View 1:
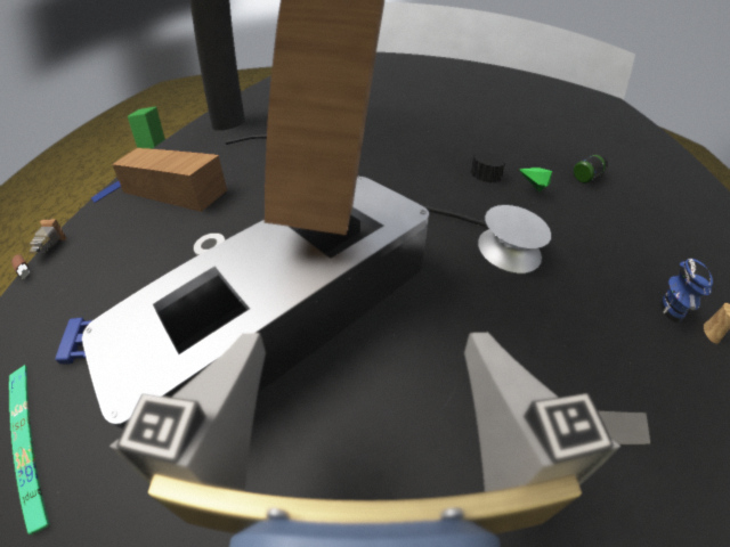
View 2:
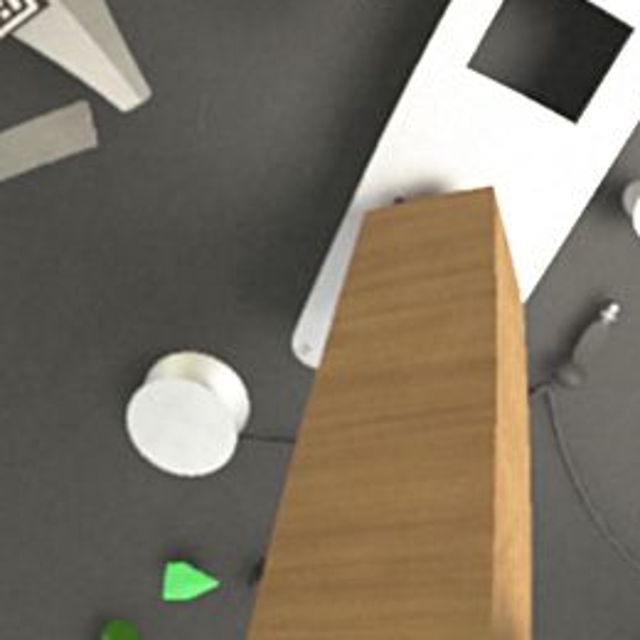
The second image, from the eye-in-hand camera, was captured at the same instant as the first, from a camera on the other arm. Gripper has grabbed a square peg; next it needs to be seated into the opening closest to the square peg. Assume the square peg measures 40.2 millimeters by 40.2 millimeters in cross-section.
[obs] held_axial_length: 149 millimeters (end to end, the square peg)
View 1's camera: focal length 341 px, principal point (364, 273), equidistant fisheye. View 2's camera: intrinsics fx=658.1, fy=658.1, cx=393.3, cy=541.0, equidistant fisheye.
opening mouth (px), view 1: (335, 225)
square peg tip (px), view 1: (312, 212)
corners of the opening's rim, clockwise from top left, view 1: (286, 225), (338, 198), (384, 225), (330, 258)
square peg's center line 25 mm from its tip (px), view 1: (316, 166)
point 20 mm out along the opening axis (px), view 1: (333, 195)
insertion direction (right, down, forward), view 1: [0.00, 0.71, 0.71]
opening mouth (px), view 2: (425, 270)
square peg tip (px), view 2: (446, 250)
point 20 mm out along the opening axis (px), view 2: (425, 291)
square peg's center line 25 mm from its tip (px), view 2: (442, 295)
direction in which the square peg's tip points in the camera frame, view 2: [0.11, -0.83, 0.55]
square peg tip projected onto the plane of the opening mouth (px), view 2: (445, 237)
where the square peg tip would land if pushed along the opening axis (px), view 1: (315, 235)
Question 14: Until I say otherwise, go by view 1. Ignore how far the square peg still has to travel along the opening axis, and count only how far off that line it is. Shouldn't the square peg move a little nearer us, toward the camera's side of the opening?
No
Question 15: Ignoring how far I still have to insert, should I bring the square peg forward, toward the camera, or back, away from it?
I should bring it back.
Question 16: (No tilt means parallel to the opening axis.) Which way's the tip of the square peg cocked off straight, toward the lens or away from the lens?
Toward
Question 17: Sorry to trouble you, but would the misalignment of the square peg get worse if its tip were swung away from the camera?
No
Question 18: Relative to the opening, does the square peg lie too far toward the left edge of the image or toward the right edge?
It lies too far toward the left edge.
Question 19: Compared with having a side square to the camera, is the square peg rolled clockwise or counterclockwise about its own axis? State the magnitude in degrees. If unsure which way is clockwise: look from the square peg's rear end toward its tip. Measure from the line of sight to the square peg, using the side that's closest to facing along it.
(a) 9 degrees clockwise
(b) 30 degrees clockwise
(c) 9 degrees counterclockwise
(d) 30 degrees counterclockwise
a
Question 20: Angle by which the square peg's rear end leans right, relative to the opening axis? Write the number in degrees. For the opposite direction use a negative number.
10
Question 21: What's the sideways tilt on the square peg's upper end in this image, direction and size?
Right, 10°
